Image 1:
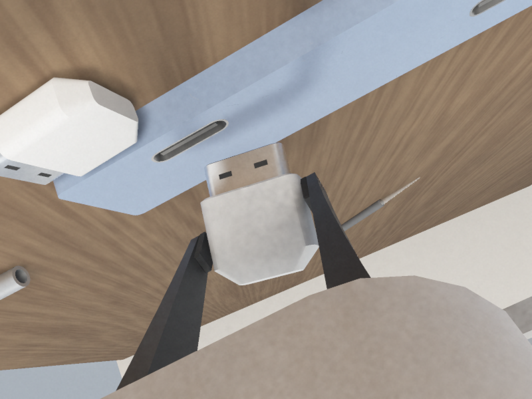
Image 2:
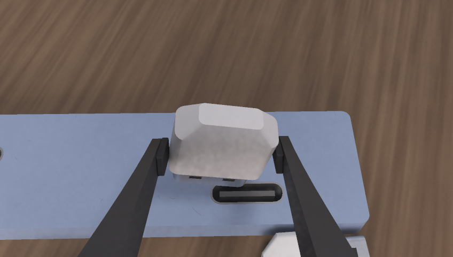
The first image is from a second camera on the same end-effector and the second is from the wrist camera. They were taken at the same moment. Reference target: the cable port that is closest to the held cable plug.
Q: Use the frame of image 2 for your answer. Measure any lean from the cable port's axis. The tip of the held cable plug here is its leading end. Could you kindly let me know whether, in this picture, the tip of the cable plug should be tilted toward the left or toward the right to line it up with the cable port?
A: The tip should be tilted toward the right.

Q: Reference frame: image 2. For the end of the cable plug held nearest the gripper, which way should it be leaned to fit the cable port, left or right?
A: left

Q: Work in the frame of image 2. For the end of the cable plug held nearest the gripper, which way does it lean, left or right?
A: right

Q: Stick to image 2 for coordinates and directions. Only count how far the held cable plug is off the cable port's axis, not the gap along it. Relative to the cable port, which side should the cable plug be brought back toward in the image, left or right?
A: Right
